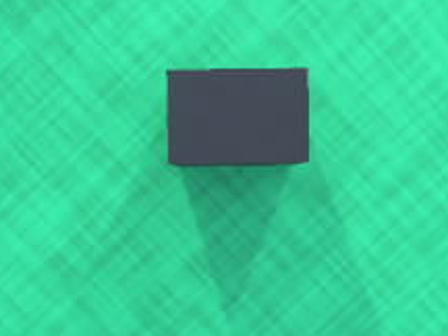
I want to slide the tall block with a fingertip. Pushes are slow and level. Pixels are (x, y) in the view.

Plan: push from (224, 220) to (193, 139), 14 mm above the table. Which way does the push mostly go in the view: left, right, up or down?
up

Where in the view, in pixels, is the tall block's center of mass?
(236, 122)

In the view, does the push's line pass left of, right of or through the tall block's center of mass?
Left of it

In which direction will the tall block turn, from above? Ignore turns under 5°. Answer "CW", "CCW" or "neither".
CW
